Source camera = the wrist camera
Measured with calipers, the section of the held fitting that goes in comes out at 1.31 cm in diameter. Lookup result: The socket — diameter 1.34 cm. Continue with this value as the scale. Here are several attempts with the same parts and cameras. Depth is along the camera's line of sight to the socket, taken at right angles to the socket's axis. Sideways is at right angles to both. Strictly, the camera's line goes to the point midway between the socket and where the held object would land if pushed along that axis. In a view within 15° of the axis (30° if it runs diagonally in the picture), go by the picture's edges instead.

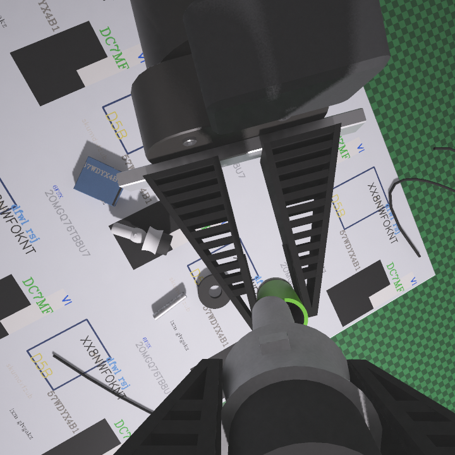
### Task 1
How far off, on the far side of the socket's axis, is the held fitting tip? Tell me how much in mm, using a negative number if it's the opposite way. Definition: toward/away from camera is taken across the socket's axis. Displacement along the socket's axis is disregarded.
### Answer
-5
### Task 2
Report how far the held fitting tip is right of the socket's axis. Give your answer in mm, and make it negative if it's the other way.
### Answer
-4
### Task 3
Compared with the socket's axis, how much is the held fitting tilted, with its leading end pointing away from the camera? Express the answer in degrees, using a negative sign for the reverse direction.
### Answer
+1.2

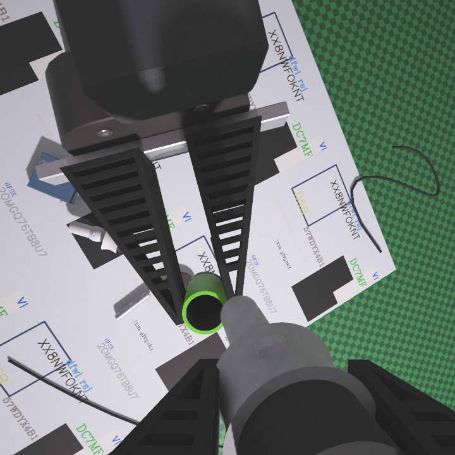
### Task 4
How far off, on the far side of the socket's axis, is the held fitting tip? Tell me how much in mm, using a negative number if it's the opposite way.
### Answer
0
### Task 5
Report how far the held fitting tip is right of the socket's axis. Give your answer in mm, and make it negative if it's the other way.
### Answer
+11
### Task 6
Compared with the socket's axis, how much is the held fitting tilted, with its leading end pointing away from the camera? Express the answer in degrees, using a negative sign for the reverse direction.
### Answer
-1.0

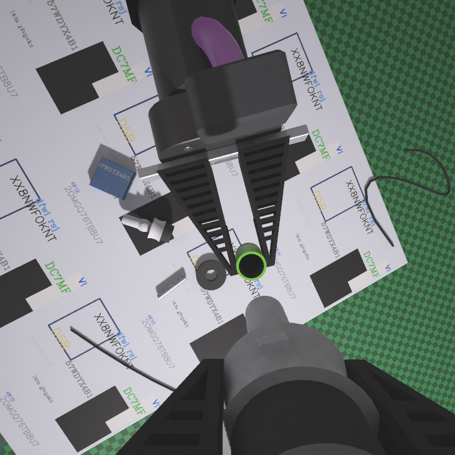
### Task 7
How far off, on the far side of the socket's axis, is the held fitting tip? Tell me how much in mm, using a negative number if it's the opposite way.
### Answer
0
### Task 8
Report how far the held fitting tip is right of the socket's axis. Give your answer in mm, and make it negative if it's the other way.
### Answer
0
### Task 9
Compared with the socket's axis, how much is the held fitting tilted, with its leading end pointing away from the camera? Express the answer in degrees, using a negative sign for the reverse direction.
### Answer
0.0

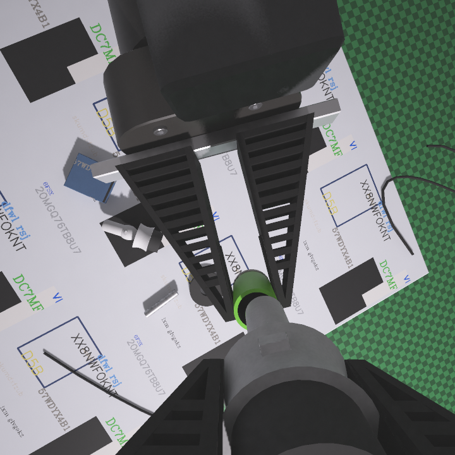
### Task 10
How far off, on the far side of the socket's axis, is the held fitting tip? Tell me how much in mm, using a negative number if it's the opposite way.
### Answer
+1
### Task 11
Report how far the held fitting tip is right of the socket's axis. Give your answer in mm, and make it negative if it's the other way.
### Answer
+2
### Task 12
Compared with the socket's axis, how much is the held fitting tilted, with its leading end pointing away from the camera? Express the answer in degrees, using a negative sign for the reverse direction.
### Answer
0.0

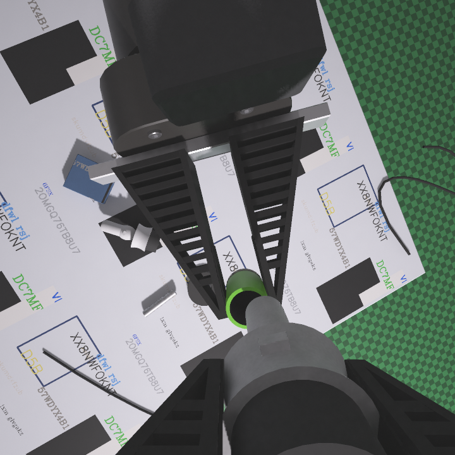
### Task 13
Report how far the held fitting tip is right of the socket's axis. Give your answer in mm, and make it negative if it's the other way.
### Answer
+5
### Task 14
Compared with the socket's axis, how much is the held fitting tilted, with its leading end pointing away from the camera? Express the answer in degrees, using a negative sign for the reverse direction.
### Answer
+0.1
